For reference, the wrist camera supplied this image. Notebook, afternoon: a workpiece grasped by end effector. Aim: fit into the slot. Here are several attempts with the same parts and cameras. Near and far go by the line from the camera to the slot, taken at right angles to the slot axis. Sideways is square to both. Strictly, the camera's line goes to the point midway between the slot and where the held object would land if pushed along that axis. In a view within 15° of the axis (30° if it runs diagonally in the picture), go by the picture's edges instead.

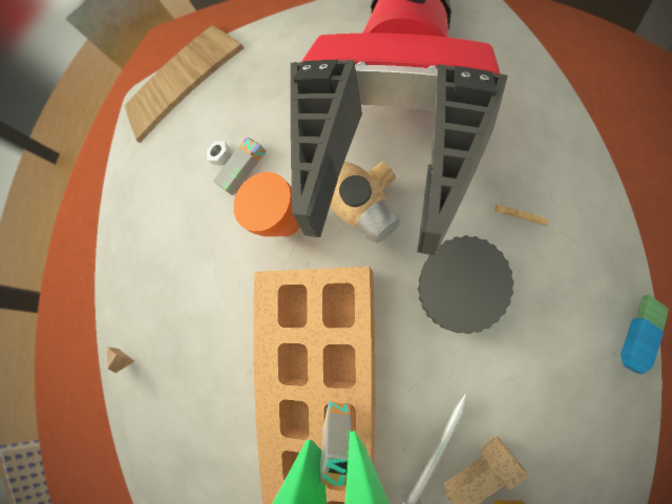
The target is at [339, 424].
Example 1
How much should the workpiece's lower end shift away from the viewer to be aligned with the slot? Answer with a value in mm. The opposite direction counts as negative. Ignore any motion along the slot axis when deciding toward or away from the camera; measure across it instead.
+6
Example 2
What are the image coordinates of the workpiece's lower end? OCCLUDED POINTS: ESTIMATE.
[336, 416]
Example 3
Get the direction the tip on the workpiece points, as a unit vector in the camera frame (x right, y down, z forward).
[0.01, -0.03, 1.00]

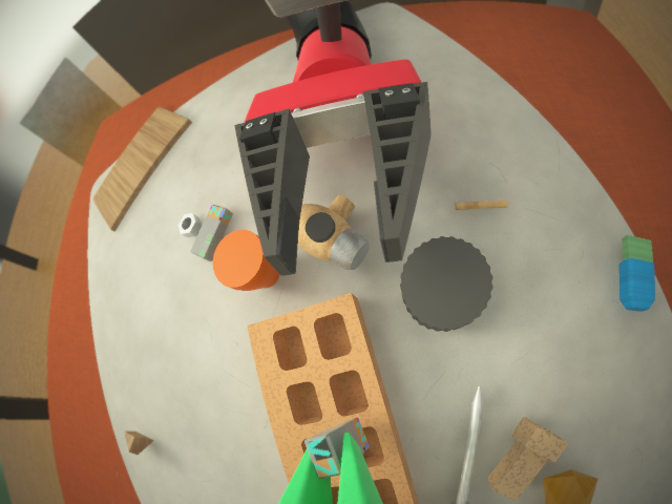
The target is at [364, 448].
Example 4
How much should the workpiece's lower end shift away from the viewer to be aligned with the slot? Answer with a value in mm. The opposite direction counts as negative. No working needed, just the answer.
+7
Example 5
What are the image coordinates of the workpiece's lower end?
[354, 434]
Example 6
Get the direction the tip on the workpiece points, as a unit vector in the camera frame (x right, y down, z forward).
[0.34, 0.35, 0.87]

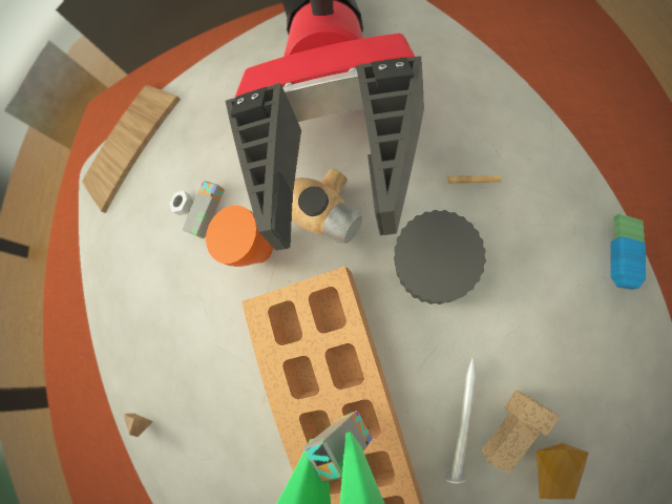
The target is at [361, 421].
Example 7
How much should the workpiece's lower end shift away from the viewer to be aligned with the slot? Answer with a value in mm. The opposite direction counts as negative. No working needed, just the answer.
+1
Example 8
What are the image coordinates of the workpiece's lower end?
[356, 427]
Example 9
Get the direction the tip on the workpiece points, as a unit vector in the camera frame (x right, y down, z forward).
[0.36, 0.20, 0.91]

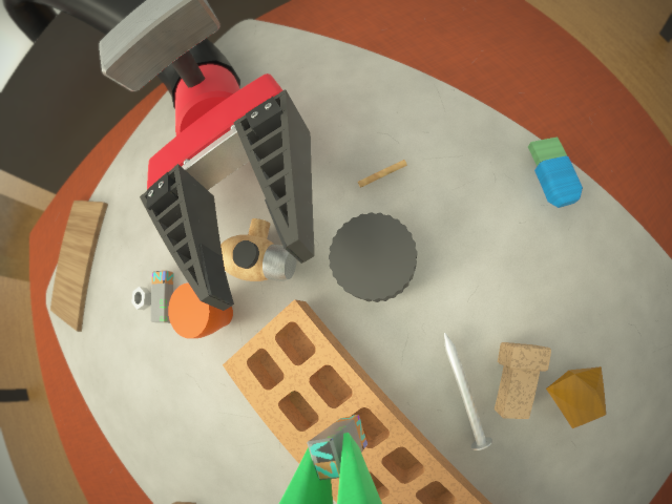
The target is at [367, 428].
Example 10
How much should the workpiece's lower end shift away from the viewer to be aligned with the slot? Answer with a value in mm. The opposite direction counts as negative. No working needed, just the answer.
+4
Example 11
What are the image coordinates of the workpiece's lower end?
[353, 431]
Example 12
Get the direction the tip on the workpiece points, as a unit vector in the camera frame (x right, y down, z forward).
[0.31, 0.28, 0.91]

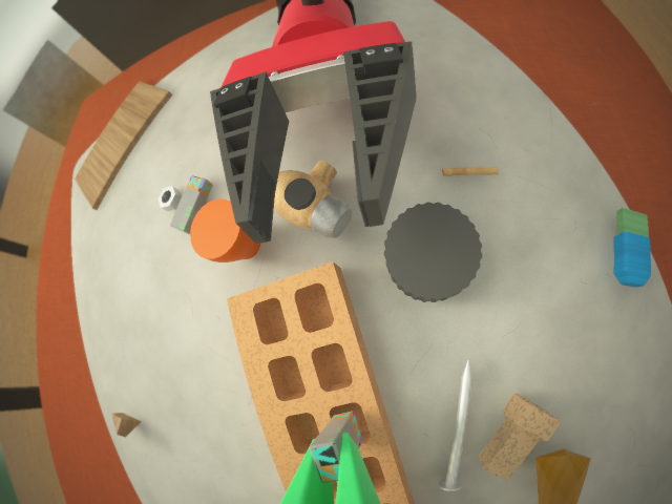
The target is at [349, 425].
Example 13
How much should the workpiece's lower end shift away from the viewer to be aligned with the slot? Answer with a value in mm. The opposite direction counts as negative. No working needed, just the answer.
0
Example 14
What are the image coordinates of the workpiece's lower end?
[348, 427]
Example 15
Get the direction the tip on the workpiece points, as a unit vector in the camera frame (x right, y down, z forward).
[0.22, 0.21, 0.95]

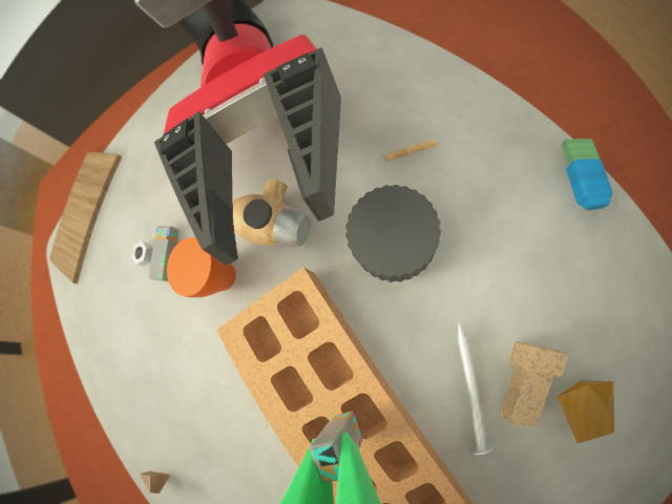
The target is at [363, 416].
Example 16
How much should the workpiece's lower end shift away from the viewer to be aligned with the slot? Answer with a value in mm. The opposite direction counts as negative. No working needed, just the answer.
-6
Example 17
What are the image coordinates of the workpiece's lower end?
[348, 427]
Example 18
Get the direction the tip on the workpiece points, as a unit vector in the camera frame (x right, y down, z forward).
[0.22, 0.21, 0.95]

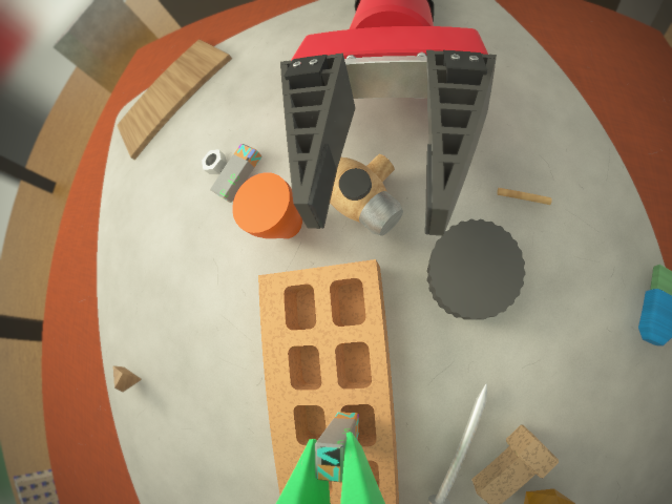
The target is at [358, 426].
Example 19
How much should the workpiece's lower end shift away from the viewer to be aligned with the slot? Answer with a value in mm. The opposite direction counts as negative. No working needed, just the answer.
-2
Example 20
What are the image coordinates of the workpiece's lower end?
[348, 427]
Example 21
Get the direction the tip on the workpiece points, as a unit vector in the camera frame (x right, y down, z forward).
[0.21, 0.21, 0.95]

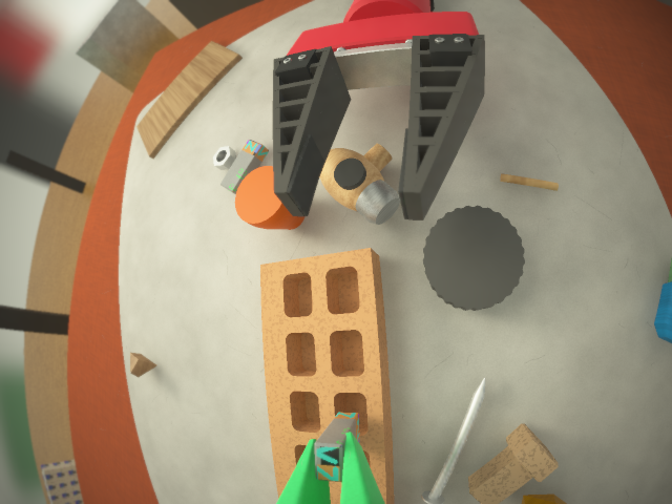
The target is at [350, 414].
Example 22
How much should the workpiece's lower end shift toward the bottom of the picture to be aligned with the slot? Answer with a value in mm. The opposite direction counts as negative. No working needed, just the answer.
-6
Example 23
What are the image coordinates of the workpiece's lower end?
[349, 427]
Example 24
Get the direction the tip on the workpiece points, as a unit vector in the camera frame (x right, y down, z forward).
[0.22, 0.21, 0.95]
